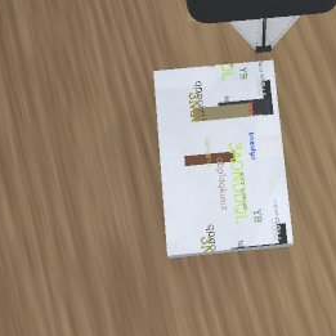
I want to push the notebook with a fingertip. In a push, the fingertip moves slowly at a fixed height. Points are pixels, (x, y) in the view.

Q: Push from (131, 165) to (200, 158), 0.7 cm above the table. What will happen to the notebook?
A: It slides along with almost no turn.
